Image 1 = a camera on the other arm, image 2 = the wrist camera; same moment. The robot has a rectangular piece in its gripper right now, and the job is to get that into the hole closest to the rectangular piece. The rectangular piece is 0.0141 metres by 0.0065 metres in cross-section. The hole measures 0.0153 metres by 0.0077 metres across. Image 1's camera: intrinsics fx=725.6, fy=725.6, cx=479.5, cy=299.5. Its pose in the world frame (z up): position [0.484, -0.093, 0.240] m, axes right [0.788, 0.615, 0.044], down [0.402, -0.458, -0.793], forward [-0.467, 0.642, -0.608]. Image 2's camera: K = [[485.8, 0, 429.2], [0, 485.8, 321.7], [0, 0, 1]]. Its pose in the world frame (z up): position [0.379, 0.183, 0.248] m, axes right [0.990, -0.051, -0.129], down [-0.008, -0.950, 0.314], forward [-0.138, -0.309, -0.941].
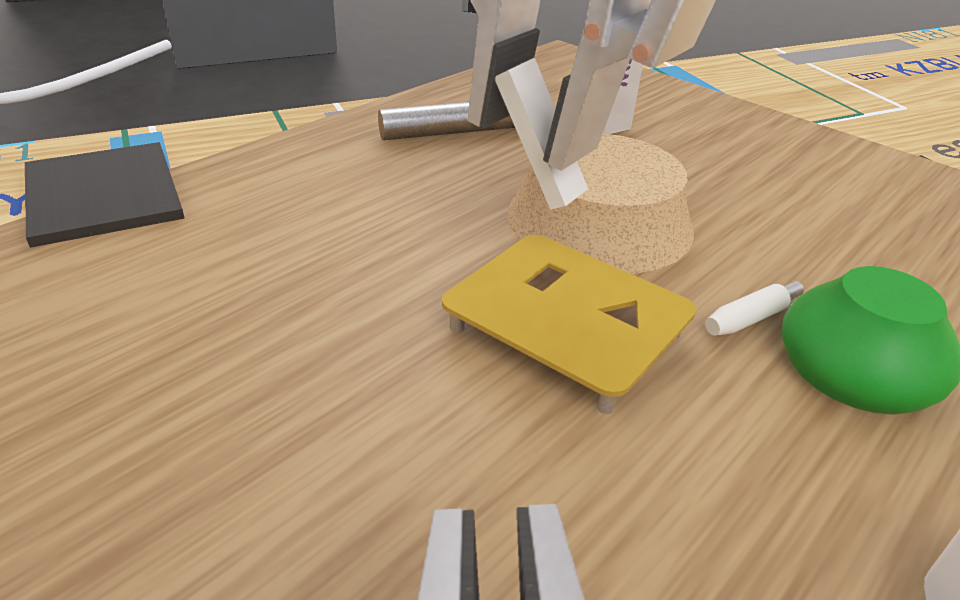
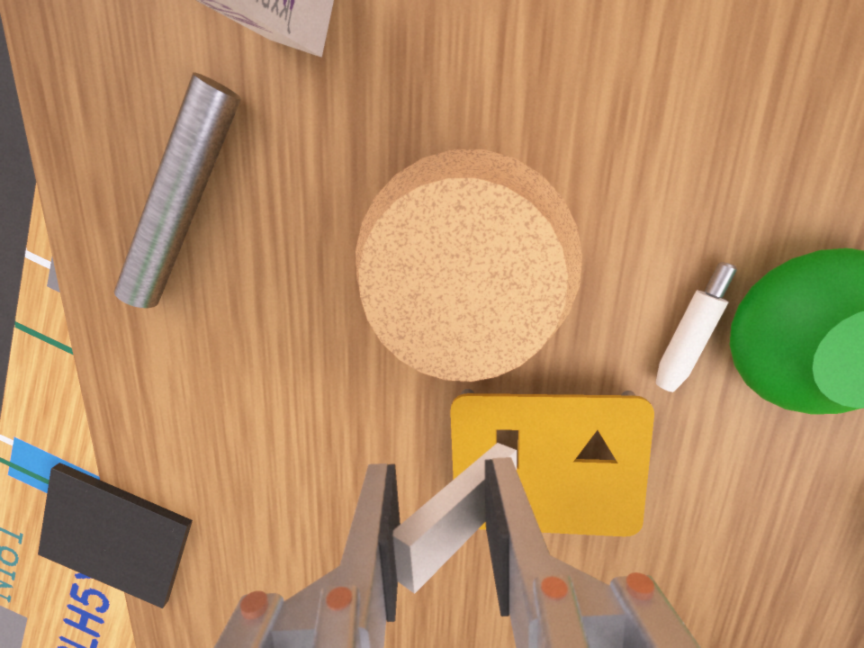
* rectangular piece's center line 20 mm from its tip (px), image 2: [467, 503]
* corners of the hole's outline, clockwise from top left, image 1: [523, 281], [548, 262], [567, 270], [542, 290]
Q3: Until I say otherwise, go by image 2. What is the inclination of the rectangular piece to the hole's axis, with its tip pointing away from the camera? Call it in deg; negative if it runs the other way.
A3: -1
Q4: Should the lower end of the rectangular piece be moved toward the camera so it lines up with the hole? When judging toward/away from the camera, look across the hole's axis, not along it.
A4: no
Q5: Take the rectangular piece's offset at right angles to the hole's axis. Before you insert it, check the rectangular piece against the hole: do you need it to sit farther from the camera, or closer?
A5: Farther
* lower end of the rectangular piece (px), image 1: [569, 199]
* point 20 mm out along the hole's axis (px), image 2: [508, 484]
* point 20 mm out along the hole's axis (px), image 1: [551, 226]
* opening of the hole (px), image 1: [545, 276]
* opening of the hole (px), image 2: [507, 449]
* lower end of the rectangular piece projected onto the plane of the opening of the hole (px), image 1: [560, 262]
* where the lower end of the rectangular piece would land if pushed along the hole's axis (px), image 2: [505, 423]
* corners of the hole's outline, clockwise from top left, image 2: [496, 430], [518, 430], [518, 468], [496, 467]
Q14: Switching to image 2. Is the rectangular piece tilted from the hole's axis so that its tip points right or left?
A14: right
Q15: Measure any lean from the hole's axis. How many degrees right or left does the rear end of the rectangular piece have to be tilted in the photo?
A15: 33° right.
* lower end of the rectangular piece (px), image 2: [507, 466]
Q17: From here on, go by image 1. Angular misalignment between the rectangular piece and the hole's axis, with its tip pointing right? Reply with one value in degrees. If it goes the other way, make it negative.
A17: 29
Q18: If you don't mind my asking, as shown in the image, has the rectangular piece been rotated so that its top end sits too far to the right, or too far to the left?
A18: Its top end sits 29° too far to the left.
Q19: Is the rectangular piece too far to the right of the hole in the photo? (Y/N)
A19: Y
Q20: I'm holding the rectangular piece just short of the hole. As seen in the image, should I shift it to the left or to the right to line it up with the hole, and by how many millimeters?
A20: To the left, 4.6 mm
